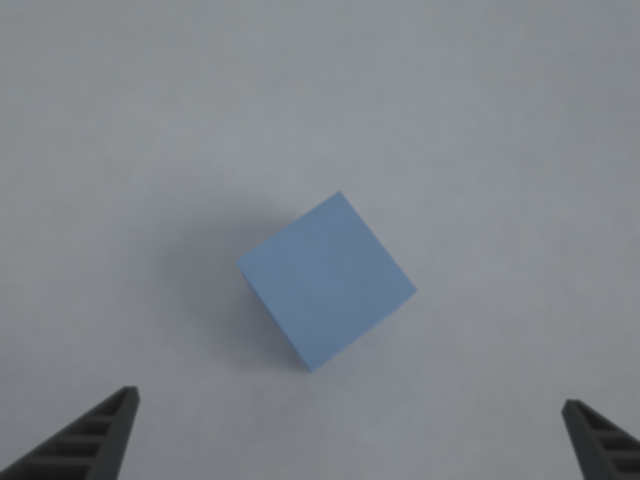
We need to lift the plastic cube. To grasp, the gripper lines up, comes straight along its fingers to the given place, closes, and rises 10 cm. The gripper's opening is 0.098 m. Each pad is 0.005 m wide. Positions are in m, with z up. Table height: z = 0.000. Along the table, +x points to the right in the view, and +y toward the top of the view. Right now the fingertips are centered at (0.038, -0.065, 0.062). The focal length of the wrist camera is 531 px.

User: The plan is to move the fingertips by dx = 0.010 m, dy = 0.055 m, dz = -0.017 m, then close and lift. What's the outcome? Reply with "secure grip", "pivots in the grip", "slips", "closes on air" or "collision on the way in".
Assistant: closes on air
